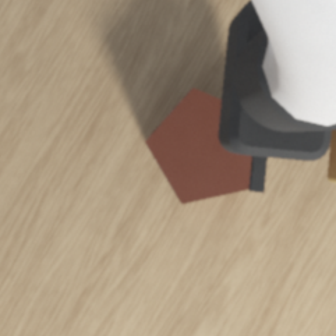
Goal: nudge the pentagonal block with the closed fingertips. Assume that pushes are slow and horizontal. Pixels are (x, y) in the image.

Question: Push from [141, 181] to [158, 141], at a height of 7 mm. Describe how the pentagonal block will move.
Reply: It slides, and turns clockwise by about 25° (seen from above).
